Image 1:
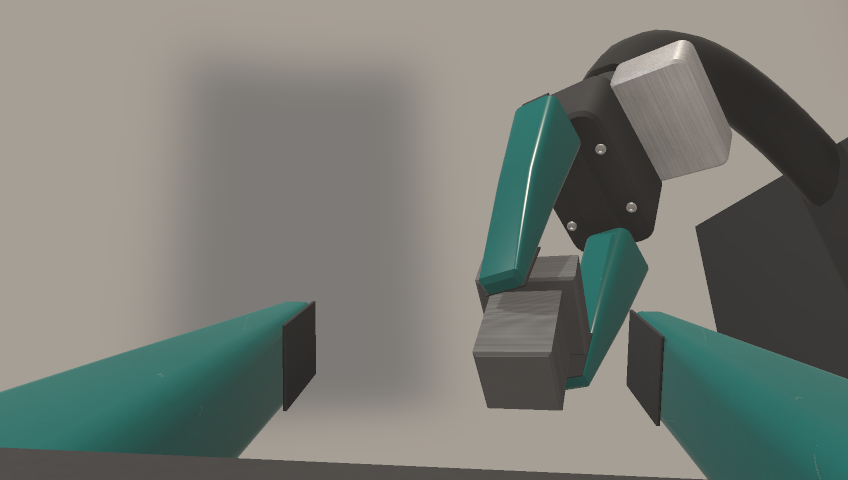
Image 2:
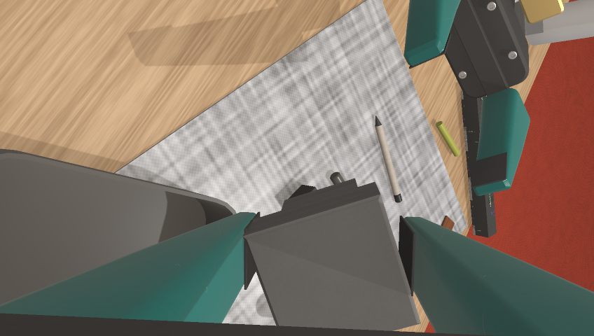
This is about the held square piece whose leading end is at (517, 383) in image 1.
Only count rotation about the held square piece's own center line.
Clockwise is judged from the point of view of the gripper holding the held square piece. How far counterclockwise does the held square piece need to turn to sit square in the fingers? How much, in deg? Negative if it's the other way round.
-19

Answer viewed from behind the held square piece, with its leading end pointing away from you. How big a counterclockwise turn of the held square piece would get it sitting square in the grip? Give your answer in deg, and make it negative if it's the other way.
-19

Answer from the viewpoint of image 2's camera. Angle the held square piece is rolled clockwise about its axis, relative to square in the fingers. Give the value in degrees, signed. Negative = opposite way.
-19
